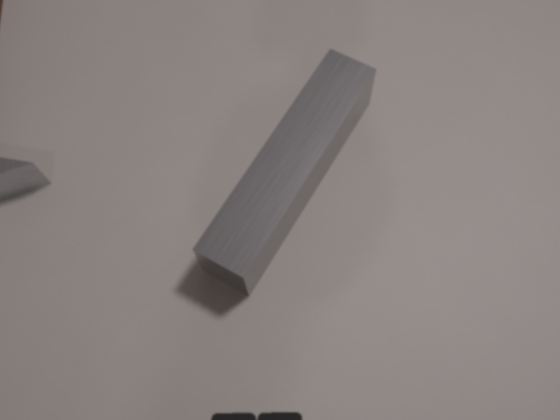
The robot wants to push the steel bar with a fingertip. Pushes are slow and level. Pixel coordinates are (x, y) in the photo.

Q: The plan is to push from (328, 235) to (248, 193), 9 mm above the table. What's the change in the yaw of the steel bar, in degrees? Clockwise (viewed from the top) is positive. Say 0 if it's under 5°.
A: 31
